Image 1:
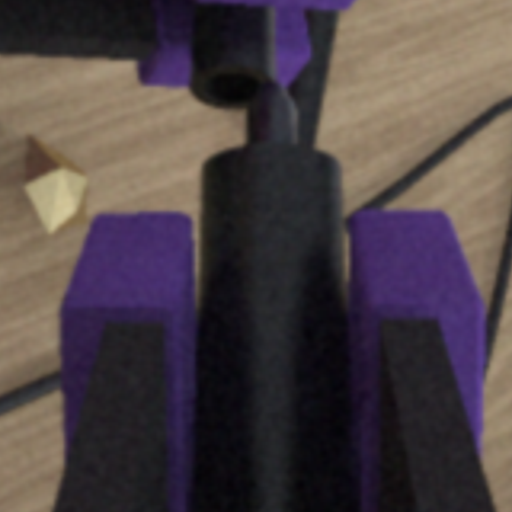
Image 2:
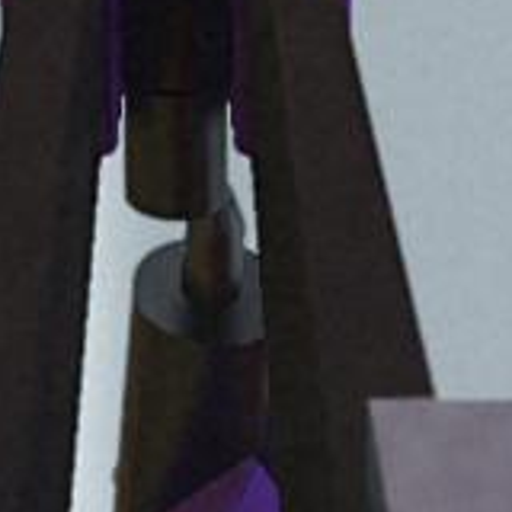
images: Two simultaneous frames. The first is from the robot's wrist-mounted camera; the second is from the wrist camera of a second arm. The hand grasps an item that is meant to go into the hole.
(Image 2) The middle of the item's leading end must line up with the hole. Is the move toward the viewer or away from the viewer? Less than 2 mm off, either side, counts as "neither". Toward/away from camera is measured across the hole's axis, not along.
toward
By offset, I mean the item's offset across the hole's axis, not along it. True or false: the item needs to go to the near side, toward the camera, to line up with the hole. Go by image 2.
True
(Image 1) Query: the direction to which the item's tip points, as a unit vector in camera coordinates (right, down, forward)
[-0.01, -0.85, 0.52]
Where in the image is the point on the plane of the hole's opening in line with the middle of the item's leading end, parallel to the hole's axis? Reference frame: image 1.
(271, 75)
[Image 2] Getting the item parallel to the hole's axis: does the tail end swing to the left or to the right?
right
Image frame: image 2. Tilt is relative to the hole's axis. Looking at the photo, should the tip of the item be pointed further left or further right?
It should be pointed further left.
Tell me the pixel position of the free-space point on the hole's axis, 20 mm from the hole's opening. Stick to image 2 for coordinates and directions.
(175, 458)
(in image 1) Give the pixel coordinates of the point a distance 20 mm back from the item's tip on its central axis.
(272, 313)
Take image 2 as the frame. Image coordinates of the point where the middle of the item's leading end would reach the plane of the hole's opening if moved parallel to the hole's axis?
(219, 172)
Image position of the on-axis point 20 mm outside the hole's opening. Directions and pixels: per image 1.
(230, 303)
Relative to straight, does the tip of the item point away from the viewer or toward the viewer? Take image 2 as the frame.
toward
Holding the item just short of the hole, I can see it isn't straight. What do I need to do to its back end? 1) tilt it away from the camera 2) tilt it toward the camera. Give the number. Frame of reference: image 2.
2
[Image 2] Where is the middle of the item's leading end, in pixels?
(219, 187)
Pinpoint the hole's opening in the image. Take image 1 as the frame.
(232, 88)
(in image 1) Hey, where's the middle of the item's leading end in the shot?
(271, 86)
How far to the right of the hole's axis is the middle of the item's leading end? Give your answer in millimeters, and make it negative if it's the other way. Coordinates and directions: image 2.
+3.3
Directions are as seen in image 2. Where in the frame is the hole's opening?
(175, 190)
